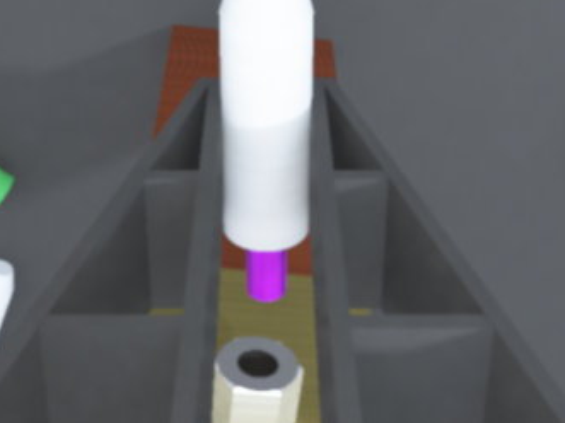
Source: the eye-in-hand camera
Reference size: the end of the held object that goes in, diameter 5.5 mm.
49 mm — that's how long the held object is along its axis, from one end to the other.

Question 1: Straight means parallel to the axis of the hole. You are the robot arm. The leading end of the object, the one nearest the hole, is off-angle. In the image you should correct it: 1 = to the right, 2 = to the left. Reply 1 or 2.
2
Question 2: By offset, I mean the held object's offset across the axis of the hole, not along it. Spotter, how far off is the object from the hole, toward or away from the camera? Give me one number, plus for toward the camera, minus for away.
-2.6 mm
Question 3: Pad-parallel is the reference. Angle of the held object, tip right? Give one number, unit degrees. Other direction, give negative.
0
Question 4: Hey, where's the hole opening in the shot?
(257,363)
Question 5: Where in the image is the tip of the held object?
(266,293)
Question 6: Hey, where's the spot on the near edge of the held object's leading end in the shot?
(265,301)
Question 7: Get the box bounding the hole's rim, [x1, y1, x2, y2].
[236, 349, 278, 378]
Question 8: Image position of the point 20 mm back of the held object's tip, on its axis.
(266,168)
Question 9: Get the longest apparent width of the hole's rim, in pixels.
42
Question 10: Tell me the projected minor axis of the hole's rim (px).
28
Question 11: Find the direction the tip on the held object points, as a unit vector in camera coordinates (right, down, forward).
[0.00, 0.89, 0.46]
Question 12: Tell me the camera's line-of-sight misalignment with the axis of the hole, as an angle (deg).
49
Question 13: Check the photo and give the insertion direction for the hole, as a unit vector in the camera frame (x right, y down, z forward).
[-0.11, 0.88, 0.46]
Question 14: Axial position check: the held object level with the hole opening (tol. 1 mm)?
no
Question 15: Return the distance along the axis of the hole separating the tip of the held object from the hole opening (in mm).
10.3
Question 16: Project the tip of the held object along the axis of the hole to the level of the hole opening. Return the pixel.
(258,351)
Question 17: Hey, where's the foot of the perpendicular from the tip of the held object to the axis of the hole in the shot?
(265,305)
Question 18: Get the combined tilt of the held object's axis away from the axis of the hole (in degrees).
6
